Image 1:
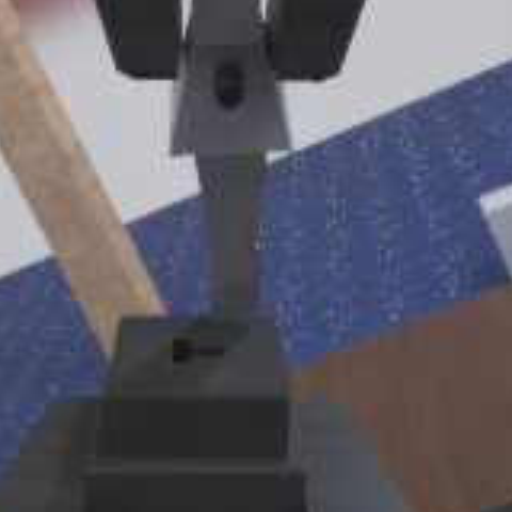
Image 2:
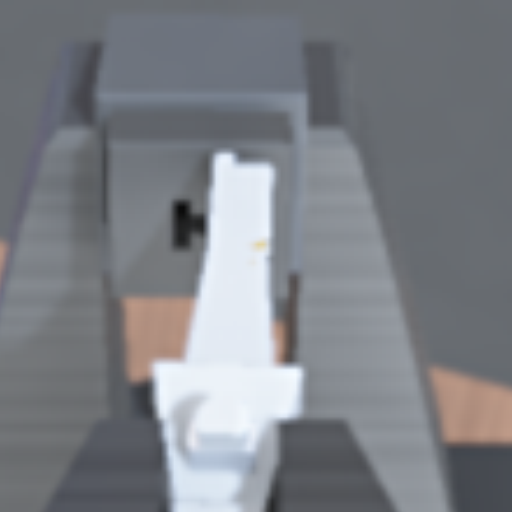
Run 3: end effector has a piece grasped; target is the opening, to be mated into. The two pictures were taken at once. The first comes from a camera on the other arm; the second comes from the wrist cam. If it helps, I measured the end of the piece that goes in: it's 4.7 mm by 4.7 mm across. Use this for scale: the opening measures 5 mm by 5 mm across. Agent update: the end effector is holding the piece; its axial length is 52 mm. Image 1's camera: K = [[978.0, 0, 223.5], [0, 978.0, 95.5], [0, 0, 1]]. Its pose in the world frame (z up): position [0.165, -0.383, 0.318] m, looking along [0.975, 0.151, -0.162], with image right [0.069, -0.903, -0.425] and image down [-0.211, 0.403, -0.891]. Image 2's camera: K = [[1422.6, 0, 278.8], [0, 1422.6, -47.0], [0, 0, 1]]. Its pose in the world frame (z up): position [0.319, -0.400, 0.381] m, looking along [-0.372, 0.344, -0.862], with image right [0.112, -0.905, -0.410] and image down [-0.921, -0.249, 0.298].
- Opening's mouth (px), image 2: (199, 225)
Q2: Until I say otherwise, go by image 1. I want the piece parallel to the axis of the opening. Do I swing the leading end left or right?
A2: Left
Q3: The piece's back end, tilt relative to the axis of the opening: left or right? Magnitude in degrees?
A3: Left, 2.7°
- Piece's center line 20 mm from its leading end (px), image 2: (230, 377)
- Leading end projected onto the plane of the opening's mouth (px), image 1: (235, 320)
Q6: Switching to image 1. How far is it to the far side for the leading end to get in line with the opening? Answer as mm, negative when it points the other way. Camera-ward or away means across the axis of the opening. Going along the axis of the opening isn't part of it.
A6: -6.5
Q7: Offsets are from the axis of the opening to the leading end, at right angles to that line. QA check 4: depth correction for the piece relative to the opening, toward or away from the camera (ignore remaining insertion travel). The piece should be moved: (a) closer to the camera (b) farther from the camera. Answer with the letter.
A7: a
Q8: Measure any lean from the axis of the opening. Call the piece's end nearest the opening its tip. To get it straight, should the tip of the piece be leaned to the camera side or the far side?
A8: Lean it 19.1° to the camera side.
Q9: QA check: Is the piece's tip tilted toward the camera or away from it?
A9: The tip is tilted 19.1° away from the camera.
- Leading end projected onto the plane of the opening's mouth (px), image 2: (243, 162)
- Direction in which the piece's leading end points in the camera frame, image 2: [0.03, -0.66, 0.75]
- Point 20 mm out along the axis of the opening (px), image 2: (194, 373)
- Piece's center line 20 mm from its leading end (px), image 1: (230, 142)
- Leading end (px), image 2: (243, 171)
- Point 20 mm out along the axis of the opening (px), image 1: (200, 145)
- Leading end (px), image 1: (235, 307)
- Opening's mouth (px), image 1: (197, 350)
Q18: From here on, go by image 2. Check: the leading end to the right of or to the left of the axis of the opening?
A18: Right
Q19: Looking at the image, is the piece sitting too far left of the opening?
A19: No
